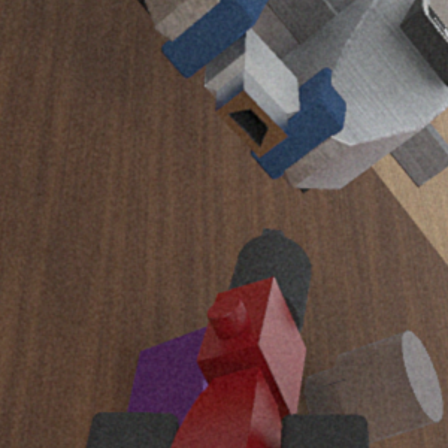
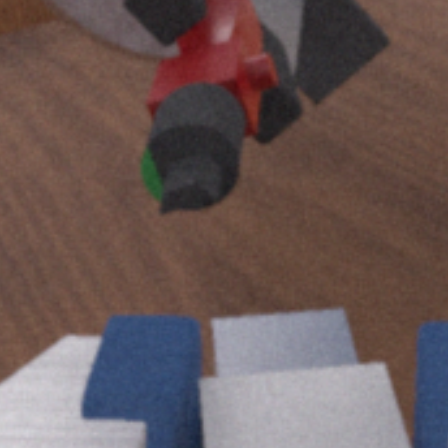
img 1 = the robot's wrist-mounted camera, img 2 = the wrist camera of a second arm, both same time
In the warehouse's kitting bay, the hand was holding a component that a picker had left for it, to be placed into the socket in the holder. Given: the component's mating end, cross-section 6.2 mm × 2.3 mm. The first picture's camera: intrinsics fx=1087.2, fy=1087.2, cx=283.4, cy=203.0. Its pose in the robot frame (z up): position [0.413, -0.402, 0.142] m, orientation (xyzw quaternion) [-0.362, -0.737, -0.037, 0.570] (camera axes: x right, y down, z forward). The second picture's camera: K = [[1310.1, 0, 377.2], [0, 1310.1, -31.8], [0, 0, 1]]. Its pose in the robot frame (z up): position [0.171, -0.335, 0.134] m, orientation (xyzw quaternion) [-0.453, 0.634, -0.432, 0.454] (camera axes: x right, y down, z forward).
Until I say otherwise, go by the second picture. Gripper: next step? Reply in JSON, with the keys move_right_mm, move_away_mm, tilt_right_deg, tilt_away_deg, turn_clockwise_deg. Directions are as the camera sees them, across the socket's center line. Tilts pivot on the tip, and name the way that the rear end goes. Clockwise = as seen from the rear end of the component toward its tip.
{"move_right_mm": 6.4, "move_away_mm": 0.3, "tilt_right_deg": -8, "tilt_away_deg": -3, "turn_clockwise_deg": -18}
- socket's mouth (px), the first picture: (251, 124)
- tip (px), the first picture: (279, 243)
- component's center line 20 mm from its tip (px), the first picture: (262, 321)
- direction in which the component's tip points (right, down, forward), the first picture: [0.10, -0.44, 0.89]
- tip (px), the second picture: (183, 197)
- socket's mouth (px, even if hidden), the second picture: (278, 346)
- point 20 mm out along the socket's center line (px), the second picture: (255, 222)
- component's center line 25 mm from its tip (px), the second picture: (204, 103)
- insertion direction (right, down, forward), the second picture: [0.18, 0.32, -0.93]
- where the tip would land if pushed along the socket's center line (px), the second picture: (197, 356)
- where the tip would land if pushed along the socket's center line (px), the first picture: (276, 153)
